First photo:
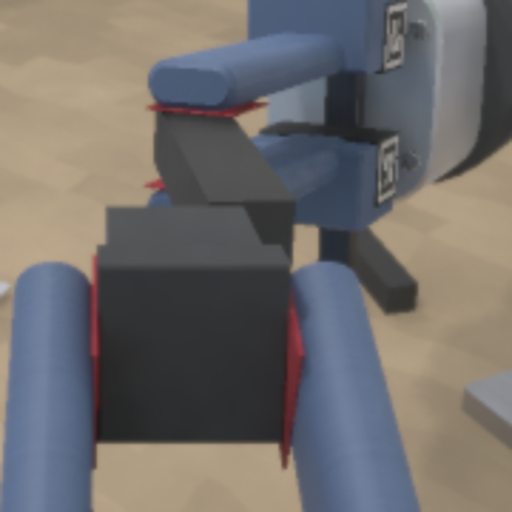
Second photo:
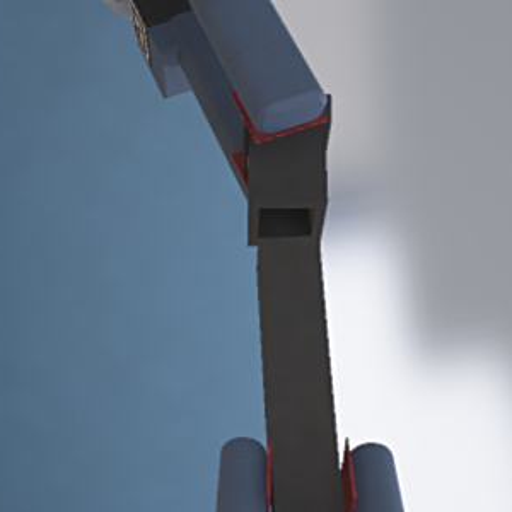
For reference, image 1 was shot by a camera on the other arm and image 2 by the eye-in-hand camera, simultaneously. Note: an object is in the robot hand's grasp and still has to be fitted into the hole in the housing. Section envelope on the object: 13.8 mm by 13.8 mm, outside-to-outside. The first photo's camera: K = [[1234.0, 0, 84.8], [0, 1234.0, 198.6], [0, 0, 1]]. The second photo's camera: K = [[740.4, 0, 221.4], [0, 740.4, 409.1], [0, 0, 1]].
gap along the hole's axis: 17 mm
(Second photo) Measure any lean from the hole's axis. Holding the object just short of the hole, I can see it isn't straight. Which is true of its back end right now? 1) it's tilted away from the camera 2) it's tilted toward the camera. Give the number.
1
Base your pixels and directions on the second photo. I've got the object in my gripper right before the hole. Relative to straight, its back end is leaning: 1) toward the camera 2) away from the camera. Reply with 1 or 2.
2
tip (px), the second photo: (286, 253)
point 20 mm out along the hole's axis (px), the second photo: (285, 292)
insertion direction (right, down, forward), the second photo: [0.03, -0.93, 0.37]
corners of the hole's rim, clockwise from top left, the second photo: (259, 207), (315, 208), (310, 241), (257, 240)
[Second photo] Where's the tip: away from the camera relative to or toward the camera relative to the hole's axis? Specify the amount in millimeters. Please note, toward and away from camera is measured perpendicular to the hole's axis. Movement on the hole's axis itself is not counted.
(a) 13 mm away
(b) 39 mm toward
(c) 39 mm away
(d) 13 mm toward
d
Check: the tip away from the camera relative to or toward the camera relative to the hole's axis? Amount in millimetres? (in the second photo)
13 mm toward
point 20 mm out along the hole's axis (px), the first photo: (164, 234)
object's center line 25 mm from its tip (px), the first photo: (223, 194)
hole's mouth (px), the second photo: (285, 225)
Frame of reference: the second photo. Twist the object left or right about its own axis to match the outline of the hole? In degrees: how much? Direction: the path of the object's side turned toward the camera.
0°
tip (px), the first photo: (250, 242)
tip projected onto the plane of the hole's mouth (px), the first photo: (266, 276)
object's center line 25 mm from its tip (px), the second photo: (294, 352)
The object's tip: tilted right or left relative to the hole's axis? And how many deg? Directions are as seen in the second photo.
3° left
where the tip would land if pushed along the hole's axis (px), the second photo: (286, 191)
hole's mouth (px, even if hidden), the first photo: (173, 271)
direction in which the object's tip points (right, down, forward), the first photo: [0.07, 0.31, -0.95]
